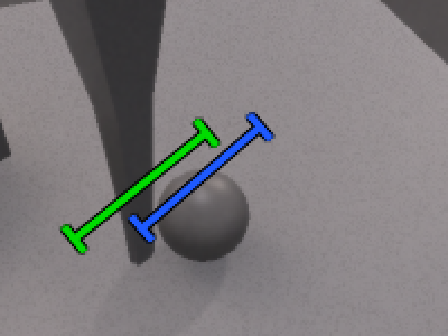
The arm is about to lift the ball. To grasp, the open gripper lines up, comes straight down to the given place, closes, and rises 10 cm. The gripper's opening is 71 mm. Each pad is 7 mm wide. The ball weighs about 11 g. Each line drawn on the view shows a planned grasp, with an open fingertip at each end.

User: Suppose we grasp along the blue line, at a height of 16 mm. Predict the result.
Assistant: A finger catches its edge, and pushes it aside.
